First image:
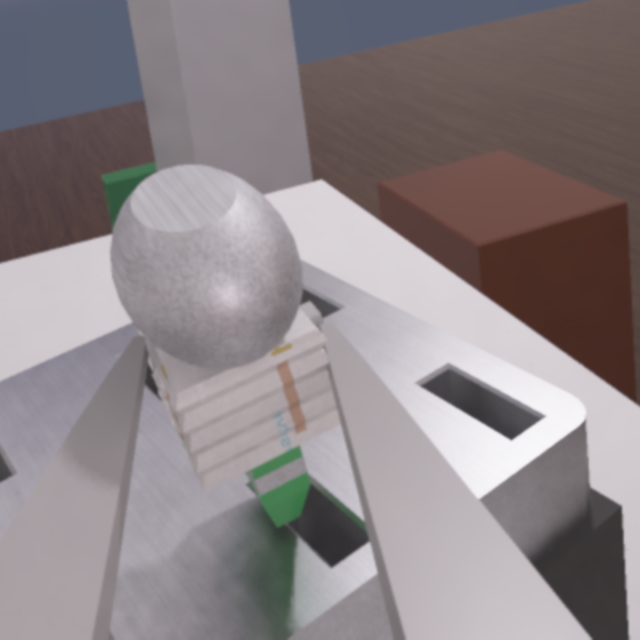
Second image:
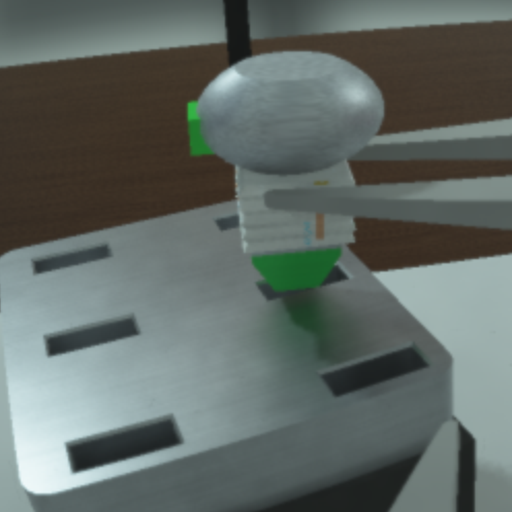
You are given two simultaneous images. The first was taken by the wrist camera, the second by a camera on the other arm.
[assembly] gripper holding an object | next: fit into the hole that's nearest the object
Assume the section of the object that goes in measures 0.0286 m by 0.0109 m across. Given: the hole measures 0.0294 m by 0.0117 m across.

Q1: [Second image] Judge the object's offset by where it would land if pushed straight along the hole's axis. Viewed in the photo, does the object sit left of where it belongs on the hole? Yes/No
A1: Yes
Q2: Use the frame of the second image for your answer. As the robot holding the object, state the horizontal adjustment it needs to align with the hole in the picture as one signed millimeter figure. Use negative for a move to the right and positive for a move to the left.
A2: -3 mm
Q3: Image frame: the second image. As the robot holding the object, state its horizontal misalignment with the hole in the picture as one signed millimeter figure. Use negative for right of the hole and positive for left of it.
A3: +3 mm
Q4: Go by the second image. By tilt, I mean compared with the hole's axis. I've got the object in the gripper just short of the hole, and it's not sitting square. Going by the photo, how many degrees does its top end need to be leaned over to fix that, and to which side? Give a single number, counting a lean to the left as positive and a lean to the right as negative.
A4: 3°
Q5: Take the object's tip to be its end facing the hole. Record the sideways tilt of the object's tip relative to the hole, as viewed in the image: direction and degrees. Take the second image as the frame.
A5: Left, 3°
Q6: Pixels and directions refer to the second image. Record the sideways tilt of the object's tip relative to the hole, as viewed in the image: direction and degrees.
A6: Left, 3°
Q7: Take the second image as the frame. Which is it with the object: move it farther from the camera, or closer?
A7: Move it farther from the camera, 7 mm.
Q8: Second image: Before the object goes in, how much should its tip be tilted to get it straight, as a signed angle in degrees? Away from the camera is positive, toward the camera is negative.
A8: -7°
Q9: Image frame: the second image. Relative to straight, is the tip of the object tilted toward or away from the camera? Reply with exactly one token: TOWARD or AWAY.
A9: AWAY
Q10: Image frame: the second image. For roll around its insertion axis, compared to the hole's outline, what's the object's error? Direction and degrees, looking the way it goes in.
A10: Clockwise 14°
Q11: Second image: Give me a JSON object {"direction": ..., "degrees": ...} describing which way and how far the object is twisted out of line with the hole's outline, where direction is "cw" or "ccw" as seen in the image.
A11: {"direction": "cw", "degrees": 14}
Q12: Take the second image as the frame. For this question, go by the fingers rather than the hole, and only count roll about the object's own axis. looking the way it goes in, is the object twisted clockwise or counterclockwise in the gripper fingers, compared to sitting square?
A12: counterclockwise
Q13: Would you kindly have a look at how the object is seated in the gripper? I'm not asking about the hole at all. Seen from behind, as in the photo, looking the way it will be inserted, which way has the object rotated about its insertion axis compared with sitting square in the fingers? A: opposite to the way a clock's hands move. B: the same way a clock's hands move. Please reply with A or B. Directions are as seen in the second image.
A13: A
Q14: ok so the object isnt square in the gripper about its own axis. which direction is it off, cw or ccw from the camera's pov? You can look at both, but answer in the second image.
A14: ccw
